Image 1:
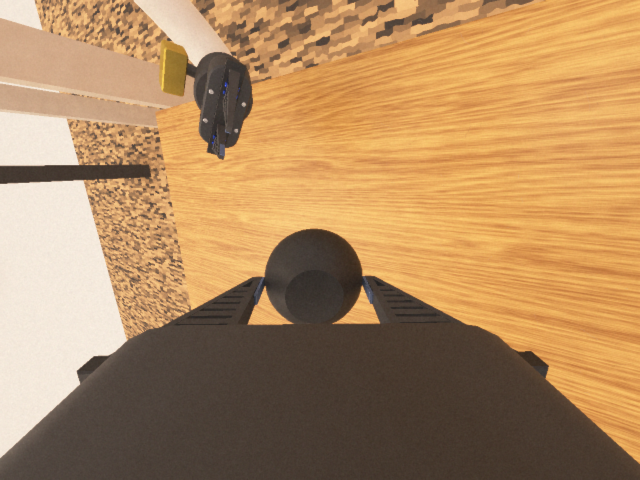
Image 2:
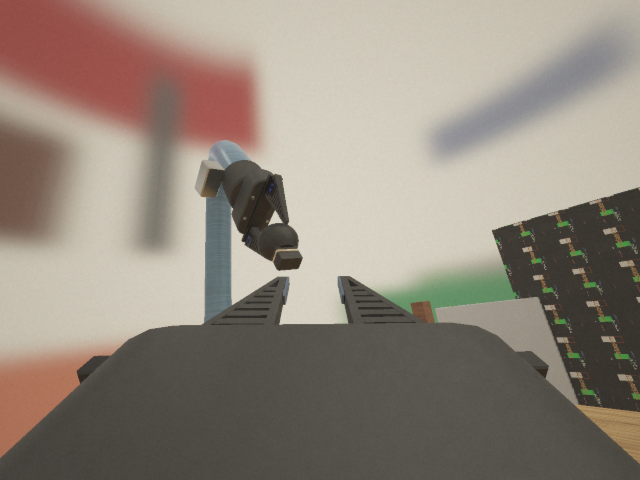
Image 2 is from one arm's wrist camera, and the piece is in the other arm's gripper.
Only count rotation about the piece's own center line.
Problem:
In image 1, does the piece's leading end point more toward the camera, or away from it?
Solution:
Away
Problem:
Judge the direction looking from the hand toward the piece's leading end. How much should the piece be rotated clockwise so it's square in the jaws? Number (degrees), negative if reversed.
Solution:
-8
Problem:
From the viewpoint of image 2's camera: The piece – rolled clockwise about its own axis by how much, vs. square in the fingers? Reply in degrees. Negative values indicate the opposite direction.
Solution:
-8
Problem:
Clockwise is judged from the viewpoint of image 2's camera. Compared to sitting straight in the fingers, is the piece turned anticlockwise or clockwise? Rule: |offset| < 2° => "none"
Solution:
Anticlockwise
